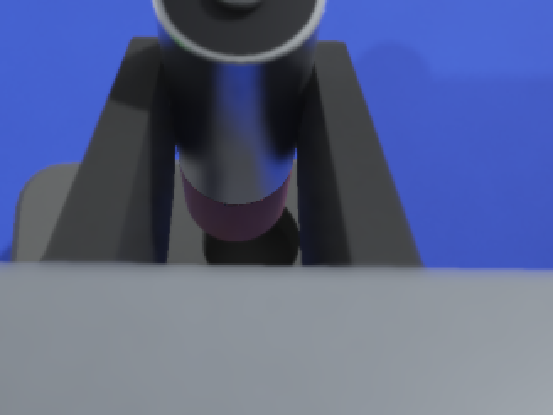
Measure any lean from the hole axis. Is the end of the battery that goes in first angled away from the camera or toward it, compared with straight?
toward

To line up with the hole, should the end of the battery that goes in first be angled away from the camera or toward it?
away

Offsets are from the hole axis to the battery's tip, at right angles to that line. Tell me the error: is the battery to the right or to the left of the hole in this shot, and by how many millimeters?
To the left, 3 millimeters

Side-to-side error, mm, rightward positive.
-3 mm

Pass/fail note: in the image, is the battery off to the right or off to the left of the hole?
Off to the left

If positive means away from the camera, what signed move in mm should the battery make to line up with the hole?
-3 mm
